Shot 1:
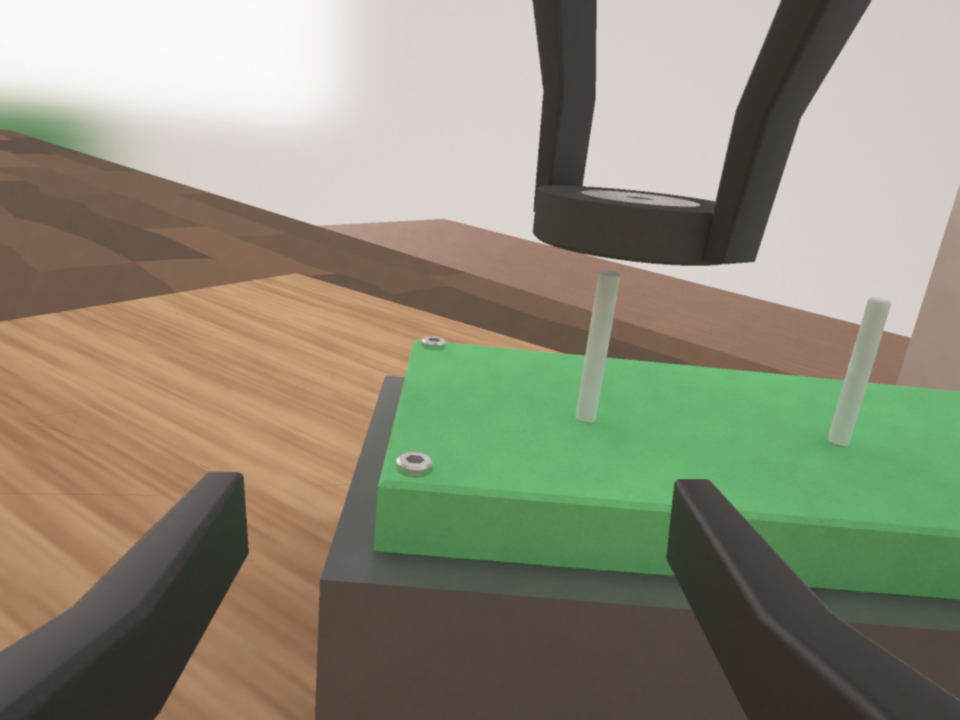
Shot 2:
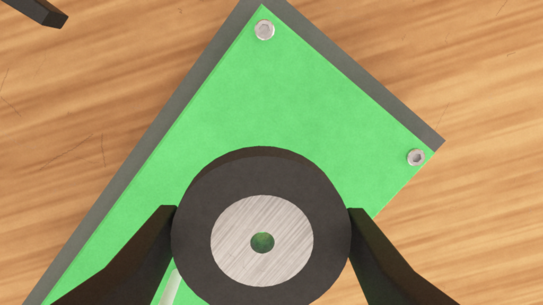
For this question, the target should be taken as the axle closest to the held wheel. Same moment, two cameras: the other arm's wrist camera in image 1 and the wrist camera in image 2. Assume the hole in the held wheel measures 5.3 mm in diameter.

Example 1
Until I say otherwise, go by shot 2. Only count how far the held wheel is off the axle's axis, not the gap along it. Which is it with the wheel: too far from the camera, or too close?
Too far from the camera, 2.9 mm.

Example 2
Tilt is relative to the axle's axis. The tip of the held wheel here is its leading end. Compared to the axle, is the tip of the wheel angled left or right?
Left.
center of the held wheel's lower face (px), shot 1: [632, 245]
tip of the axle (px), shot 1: [609, 271]
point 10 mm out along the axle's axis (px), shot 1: [618, 220]
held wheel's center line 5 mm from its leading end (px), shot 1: [636, 219]
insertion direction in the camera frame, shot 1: [-0.10, 0.94, 0.33]
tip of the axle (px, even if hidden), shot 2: [269, 202]
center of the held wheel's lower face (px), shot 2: [261, 222]
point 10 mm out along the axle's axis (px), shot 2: [270, 220]
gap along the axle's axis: 5.5 mm
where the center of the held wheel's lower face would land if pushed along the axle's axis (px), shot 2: [261, 212]
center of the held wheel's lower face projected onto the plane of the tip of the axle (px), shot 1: [627, 273]

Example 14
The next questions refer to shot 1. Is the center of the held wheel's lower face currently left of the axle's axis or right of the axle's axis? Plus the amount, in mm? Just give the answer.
right, 3.4 mm

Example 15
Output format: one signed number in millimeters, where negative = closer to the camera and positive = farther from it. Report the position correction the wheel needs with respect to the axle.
-1.0

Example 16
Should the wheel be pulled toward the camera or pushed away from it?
pulled
